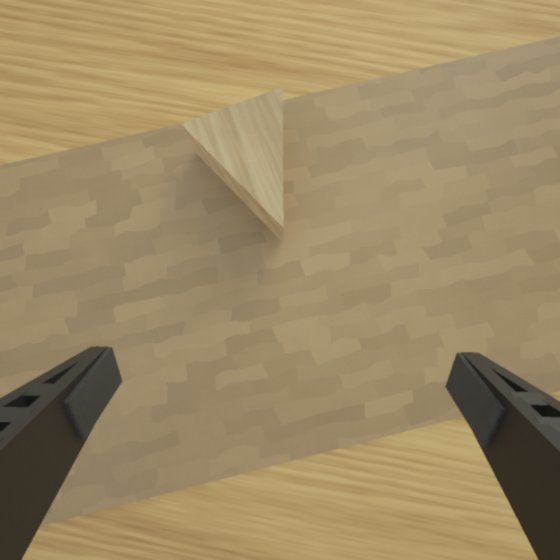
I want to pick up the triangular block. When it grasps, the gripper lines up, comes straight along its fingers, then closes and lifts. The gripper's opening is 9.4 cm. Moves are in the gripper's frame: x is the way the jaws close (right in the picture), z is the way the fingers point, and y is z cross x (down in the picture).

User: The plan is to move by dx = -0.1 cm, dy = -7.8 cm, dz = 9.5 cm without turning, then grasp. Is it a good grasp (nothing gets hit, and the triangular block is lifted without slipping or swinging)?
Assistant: No
